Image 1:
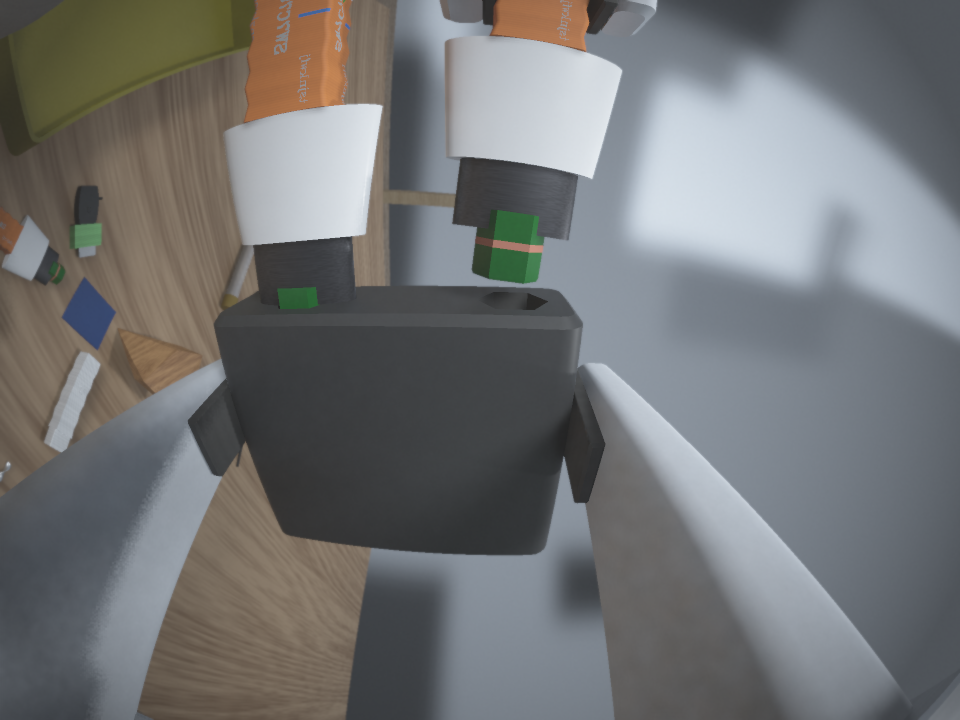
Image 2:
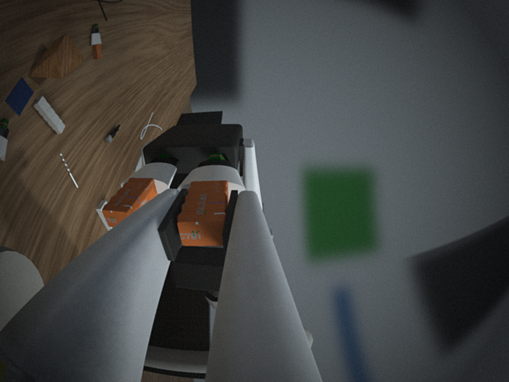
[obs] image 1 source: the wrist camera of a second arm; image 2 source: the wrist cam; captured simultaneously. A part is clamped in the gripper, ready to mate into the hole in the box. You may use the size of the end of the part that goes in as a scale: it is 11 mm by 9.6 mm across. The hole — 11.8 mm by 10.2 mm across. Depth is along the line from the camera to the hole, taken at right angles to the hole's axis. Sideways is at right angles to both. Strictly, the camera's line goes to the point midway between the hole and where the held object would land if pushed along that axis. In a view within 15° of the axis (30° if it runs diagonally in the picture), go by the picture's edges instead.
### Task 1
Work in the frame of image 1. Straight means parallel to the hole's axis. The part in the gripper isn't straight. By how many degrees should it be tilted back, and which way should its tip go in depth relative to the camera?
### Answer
5°, tip away from the camera
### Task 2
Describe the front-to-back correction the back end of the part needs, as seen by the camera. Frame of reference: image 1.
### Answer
Leaning toward the camera
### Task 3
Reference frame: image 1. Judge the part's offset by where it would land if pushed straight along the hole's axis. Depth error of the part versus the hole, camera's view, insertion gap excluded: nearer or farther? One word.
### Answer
farther
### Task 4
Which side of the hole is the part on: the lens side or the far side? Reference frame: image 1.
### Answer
the far side
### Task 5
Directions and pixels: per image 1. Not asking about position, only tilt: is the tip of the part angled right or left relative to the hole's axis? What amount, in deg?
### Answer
left, 6°
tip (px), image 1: [504, 277]
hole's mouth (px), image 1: [512, 300]
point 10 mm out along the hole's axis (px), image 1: [515, 239]
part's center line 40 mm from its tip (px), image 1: [535, 48]
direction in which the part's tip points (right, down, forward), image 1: [-0.13, 0.93, 0.35]
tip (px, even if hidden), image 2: [216, 160]
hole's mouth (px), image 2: [219, 160]
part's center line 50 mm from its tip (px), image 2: [207, 206]
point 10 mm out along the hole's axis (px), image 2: [217, 168]
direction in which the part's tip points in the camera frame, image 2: [-0.10, -0.46, 0.88]
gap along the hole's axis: 3.4 mm
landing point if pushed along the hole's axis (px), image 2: [217, 158]
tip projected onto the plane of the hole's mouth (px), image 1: [503, 297]
